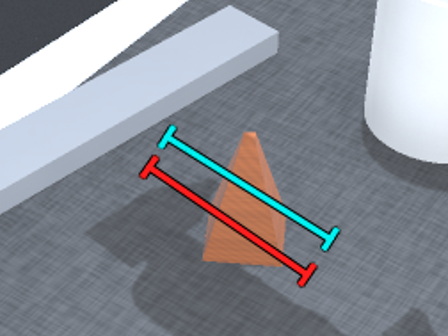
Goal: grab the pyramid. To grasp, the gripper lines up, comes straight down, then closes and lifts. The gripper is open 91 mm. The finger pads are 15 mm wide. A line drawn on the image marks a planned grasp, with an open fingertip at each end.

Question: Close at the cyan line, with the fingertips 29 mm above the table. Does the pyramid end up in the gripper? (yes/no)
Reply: yes
